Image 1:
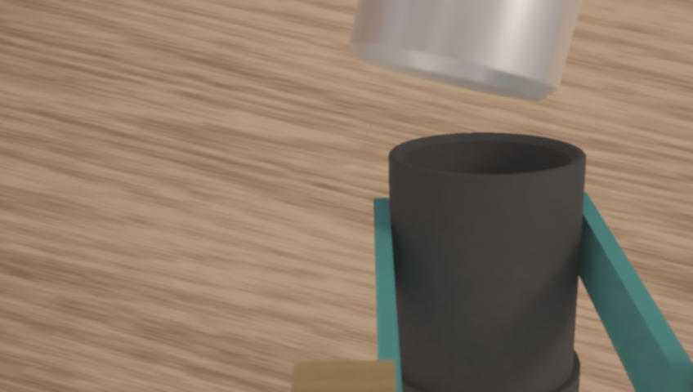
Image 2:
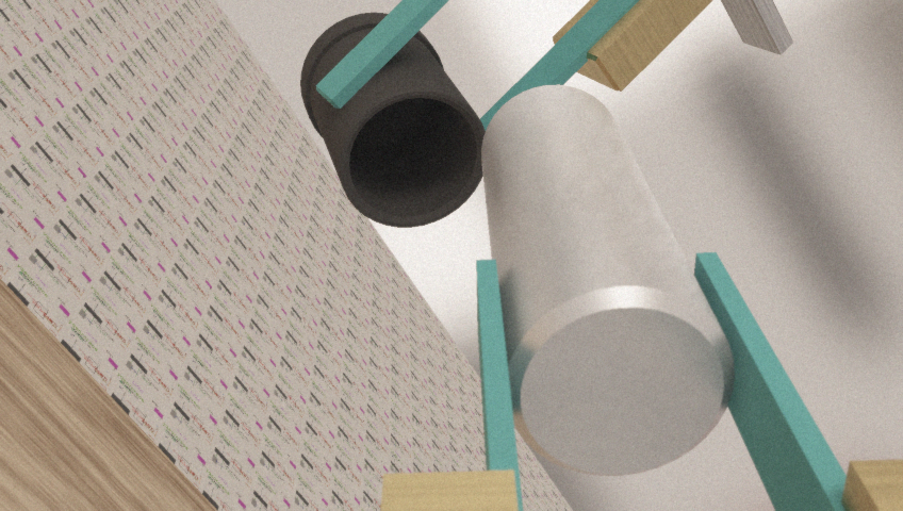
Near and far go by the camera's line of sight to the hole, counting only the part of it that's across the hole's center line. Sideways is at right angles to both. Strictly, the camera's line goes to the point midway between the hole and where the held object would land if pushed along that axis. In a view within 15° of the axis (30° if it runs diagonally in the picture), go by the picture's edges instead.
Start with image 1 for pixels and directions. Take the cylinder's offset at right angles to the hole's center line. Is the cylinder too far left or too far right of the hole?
left

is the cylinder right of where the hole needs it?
no

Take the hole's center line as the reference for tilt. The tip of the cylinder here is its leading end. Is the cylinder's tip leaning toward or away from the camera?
It's leaning toward the camera.

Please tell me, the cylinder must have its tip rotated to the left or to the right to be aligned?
To the right.

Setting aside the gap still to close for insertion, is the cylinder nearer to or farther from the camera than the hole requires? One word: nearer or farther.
nearer
